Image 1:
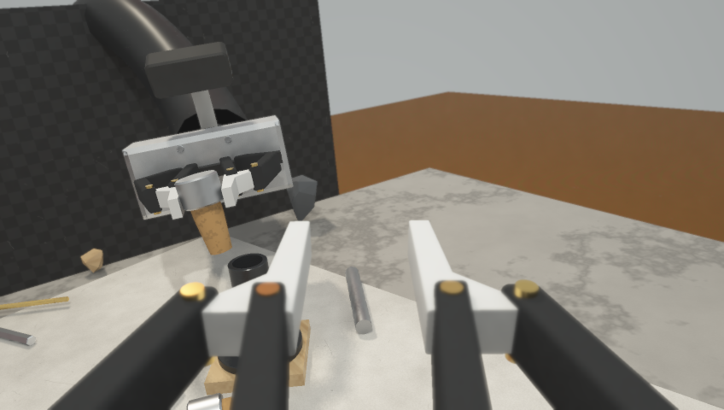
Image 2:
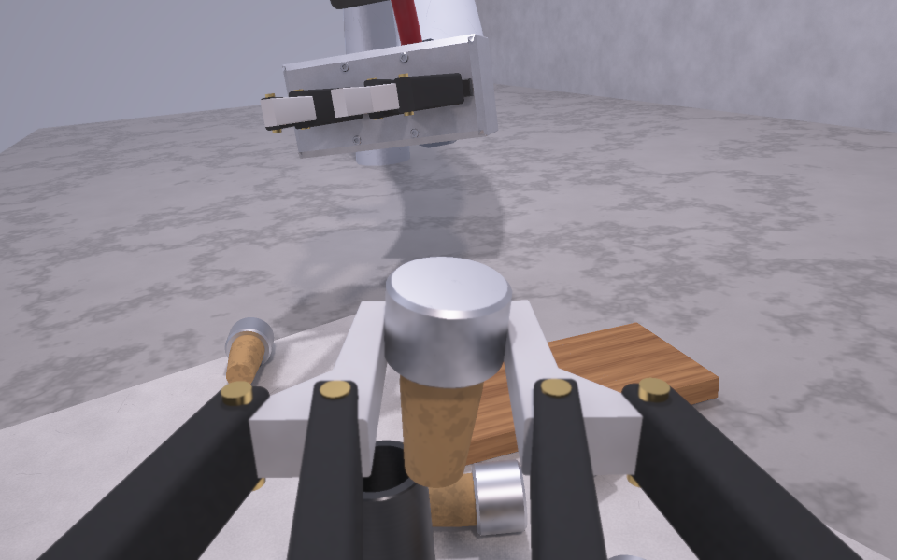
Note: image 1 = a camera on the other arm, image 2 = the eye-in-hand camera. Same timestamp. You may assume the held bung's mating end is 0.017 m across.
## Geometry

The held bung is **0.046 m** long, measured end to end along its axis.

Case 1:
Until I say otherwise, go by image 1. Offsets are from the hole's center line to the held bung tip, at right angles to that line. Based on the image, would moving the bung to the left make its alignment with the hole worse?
Yes
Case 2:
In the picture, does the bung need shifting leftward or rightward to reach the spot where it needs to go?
It needs shifting rightward.
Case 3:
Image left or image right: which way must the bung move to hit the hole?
Image right
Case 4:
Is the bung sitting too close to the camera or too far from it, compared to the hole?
Too far
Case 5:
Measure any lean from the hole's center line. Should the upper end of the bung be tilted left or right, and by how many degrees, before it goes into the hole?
Right, 7.6 degrees
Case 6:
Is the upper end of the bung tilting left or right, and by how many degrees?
Left, 7.6 degrees
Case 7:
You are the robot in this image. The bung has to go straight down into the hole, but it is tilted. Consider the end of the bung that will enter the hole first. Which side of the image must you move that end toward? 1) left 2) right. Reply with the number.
1
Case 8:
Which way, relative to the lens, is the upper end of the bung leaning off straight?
Away from the lens
